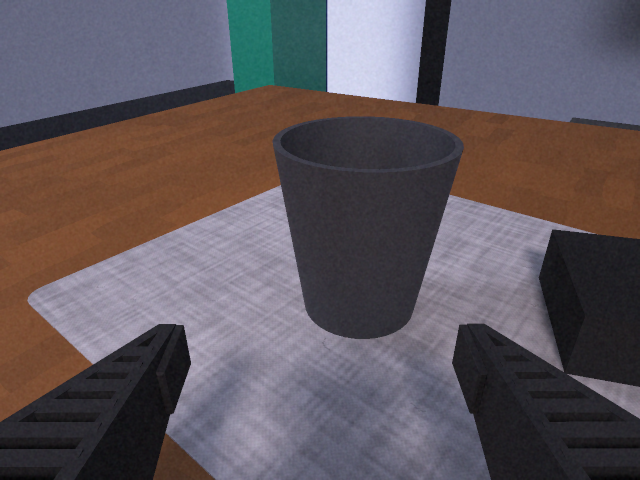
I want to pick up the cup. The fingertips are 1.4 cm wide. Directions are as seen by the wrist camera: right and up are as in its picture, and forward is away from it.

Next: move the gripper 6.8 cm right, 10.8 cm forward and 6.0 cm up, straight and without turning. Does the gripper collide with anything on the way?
Yes.

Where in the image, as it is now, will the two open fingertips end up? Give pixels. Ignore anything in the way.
(385, 175) and (524, 175)
